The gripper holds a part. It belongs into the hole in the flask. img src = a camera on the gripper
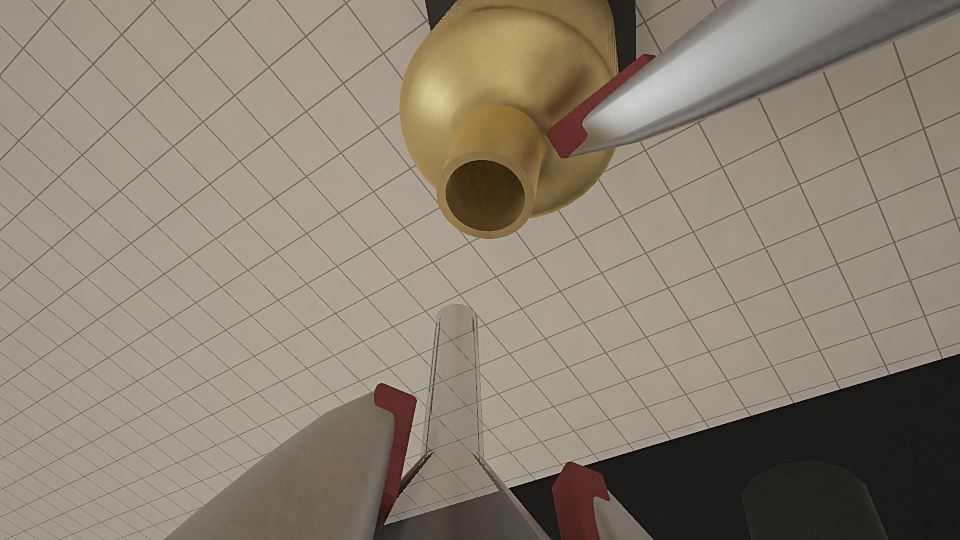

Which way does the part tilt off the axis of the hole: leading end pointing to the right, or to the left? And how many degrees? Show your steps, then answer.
Leading end at (456, 318)
30 mm back along its center line: (453, 438)
If it were straight, that would be at (426, 425)
The difference has a component of 29.5 px to the right
At about 5.56 px/mm, that's 29.5 / 5.56 = 5.3 mm
Its rear end leans asin(5.3 / 30) = 10° that way, so its leading end points to the left
=> left, 10°

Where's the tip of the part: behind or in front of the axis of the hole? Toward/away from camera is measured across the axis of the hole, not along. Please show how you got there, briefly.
Leading end at (456, 318), hole at (484, 196)
Gap along the axis ≈ 12.3 mm
Pushed straight in, it lands at (466, 285)
Its miss has a component of 89.7 px away from the viewer
Scale that way ≈ 3.73 px/mm
Offset = 89.7 / 3.73 = 24.0 mm
=> behind

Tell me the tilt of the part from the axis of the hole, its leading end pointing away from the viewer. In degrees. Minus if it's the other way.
-4

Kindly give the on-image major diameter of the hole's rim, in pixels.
80 px

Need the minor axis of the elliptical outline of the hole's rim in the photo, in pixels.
70 px

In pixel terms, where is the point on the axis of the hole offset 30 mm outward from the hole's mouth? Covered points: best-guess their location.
(459, 280)

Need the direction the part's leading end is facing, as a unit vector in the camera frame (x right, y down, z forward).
[-0.01, -0.66, 0.75]

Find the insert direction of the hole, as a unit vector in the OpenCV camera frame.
[0.15, -0.57, 0.81]
